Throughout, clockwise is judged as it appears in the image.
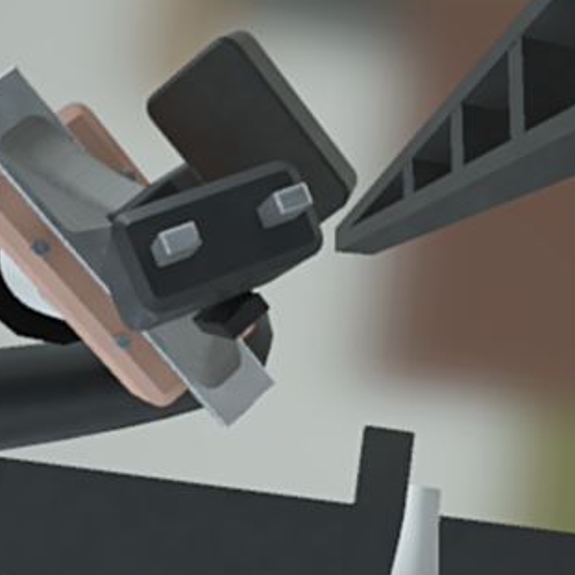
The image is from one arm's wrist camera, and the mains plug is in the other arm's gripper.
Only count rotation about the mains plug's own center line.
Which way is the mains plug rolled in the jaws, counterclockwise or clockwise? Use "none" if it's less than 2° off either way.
Clockwise
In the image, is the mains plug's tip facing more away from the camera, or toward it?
Toward
